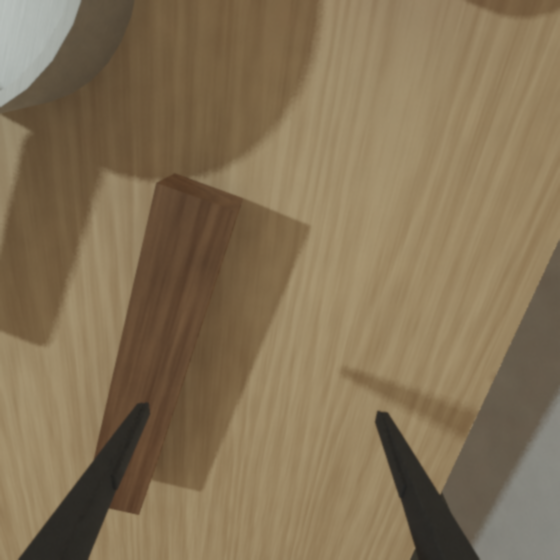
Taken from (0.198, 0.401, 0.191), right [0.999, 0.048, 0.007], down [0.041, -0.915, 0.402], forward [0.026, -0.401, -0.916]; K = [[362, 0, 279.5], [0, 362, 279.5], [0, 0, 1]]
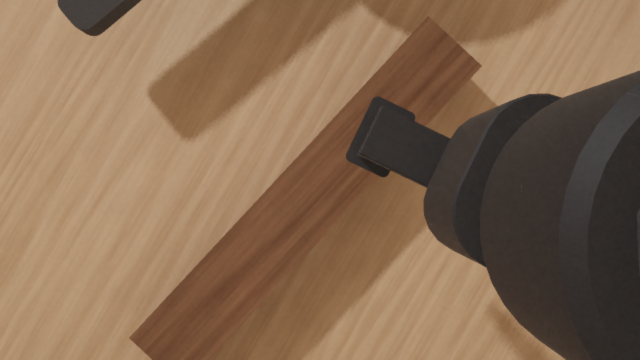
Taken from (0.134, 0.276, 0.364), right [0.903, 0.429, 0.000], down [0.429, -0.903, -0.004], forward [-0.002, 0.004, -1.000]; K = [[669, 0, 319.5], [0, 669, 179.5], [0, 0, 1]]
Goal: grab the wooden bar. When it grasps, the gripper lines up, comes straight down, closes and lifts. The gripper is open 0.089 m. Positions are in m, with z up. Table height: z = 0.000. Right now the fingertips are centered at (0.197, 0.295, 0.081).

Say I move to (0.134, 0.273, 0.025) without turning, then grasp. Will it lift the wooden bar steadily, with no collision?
Yes.

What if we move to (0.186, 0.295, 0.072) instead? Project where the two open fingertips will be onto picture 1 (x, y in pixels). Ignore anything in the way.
(130, 390) and (344, 398)

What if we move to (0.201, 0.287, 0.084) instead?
(159, 430) and (383, 438)

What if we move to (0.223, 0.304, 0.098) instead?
(207, 426) and (464, 434)

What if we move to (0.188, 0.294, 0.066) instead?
(140, 384) and (346, 391)
